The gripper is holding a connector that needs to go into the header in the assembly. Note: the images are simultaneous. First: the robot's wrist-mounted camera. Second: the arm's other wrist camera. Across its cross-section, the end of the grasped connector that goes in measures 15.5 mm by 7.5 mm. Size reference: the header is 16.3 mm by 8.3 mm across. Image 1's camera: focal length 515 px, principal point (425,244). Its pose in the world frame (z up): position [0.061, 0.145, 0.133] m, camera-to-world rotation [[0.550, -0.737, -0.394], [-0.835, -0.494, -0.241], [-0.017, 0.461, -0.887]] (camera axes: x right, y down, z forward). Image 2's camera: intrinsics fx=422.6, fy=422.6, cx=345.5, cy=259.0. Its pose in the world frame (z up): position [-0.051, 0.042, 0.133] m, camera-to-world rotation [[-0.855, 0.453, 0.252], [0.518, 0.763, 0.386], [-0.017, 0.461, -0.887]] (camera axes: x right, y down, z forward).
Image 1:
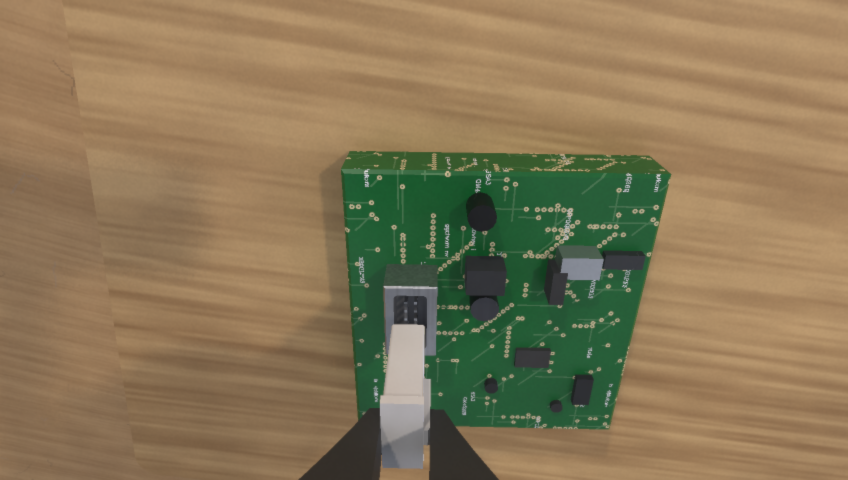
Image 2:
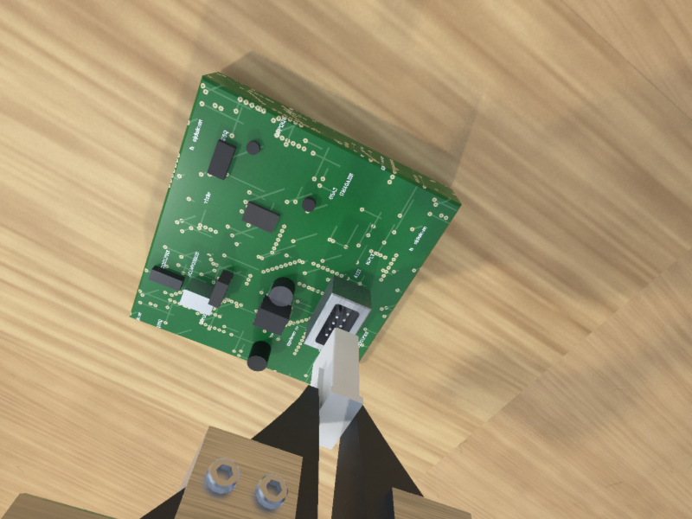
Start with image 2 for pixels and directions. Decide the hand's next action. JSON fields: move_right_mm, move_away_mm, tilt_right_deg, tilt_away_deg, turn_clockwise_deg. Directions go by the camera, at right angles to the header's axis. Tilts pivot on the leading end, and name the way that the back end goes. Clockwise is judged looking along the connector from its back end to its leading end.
{"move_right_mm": 0.0, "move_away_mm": 0.0, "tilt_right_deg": 0, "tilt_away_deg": 0, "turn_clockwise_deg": 0}
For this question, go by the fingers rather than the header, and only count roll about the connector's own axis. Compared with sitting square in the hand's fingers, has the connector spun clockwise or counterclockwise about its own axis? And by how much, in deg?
0°
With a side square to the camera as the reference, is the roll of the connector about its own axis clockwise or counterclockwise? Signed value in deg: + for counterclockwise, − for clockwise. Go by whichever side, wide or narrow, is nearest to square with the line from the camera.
-23
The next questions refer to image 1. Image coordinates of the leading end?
(408,351)
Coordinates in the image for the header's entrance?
(410,323)
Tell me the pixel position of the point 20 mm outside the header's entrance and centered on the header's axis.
(406,378)
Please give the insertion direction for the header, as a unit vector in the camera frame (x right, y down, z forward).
[0.02, -0.46, 0.89]
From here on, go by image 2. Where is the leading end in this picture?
(335,350)
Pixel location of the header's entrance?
(336,327)
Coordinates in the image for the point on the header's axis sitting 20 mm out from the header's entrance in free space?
(334,373)
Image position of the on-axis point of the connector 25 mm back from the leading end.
(331,421)
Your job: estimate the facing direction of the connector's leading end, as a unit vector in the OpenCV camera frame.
[0.02, -0.46, 0.89]
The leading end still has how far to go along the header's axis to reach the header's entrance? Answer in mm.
10.9 mm
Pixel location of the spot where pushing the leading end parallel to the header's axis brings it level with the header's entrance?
(336,327)
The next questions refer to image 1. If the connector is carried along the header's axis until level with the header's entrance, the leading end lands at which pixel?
(410,323)
